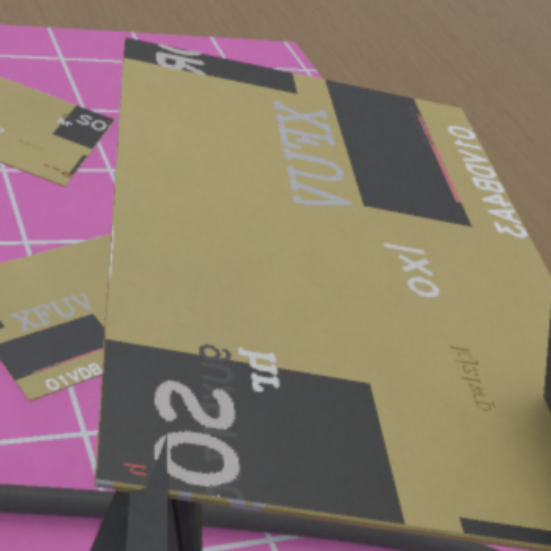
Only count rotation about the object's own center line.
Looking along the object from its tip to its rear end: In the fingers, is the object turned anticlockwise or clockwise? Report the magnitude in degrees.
19° anticlockwise
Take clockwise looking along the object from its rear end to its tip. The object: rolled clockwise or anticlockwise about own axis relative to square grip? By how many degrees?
19° clockwise
